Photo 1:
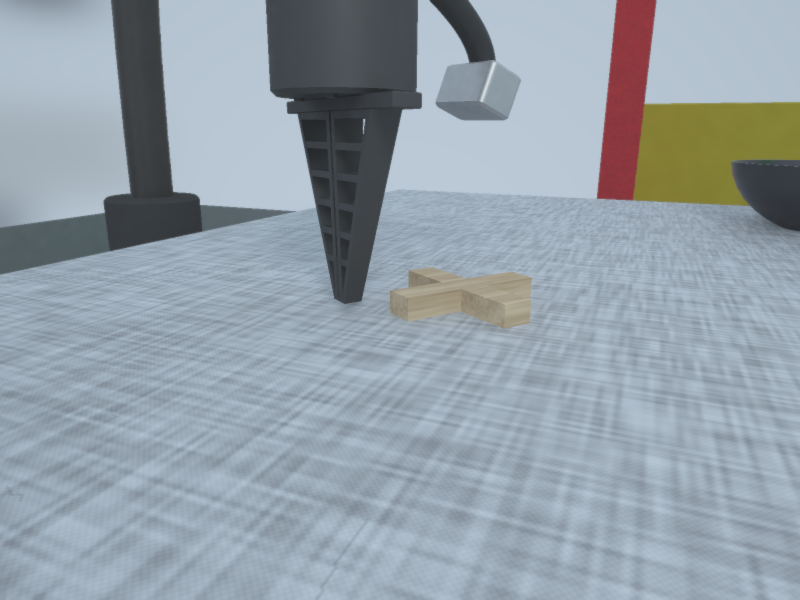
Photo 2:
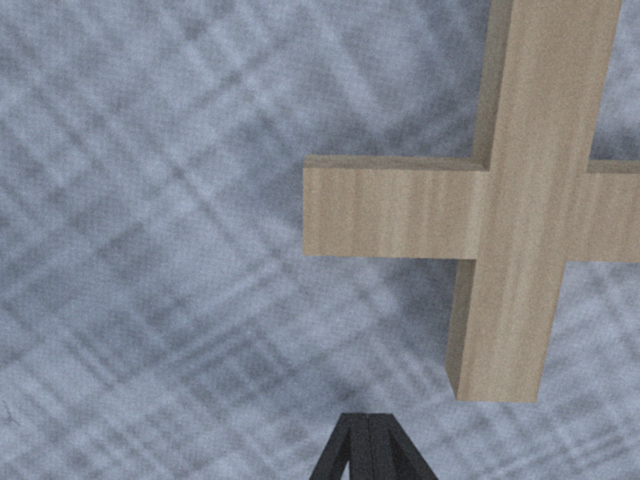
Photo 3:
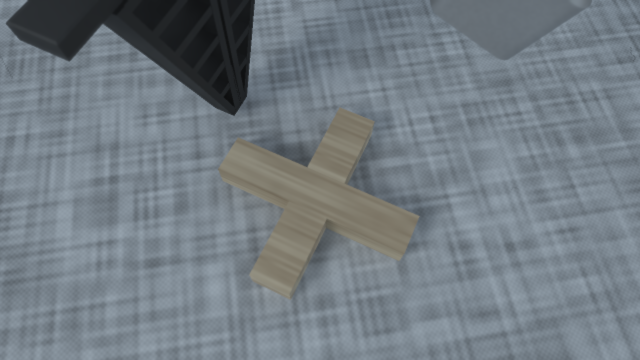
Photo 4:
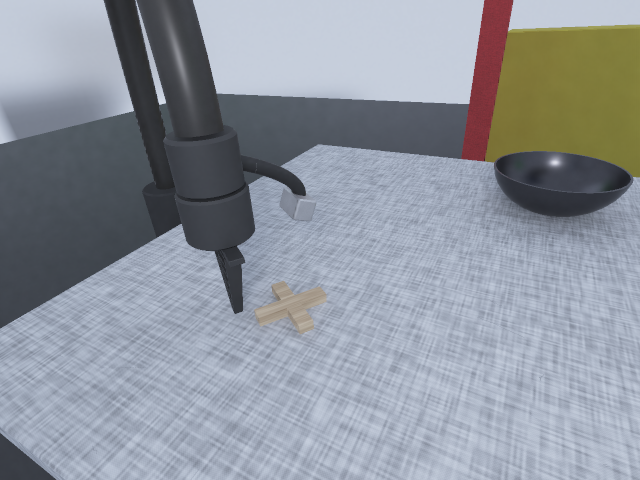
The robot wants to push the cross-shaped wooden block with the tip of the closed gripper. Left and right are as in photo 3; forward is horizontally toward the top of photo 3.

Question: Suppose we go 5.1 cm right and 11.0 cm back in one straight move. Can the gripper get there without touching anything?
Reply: No
